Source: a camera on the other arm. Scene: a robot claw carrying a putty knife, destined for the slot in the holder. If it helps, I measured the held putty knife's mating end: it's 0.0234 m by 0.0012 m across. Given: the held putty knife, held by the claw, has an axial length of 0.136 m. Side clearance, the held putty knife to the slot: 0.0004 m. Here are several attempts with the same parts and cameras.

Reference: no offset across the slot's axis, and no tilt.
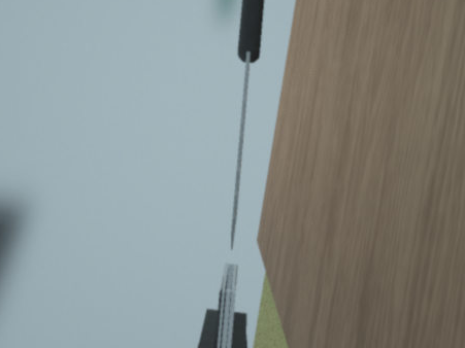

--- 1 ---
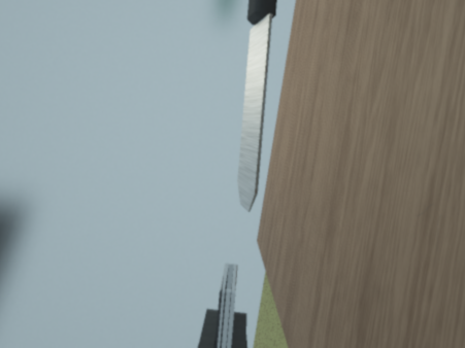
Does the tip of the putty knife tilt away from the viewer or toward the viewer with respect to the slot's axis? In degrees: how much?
4 degrees away
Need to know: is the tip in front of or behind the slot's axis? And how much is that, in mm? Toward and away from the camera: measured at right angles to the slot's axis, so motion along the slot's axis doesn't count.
0.3 mm in front
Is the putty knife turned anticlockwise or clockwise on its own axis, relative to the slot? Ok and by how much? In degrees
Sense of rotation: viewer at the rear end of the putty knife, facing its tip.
17 degrees anticlockwise
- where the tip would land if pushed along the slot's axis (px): (239, 276)
